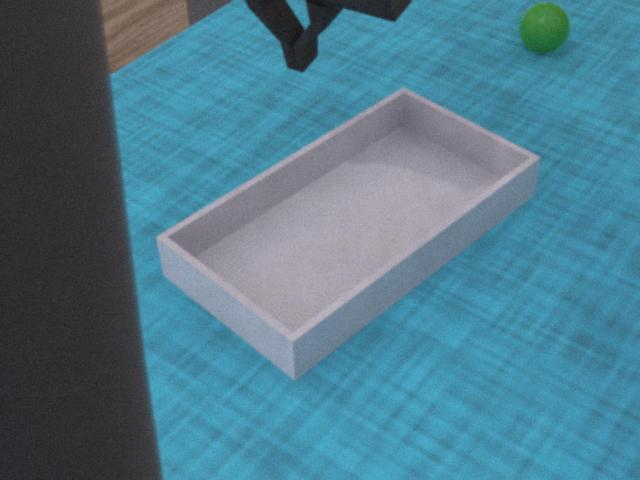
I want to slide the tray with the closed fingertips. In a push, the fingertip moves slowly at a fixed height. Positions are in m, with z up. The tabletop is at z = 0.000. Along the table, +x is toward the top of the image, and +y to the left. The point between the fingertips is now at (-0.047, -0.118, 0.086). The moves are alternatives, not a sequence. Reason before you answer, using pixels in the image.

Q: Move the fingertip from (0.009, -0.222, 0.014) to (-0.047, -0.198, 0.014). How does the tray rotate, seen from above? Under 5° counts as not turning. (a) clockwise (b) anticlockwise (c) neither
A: Center of mass: (356, 222)
Path: (481, 113) to (451, 172)
Looking along the push, its line passes 0.036 m left of the center of mass.
Pushing on the left turns it clockwise.
Answer: a

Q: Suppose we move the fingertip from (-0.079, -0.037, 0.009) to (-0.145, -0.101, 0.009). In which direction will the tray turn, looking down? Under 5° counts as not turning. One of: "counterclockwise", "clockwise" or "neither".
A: Center of mass: (356, 222)
Path: (156, 222) to (271, 309)
Looking along the push, its line passes 0.075 m right of the center of mass.
Pushing on the right turns it counterclockwise.
Answer: counterclockwise
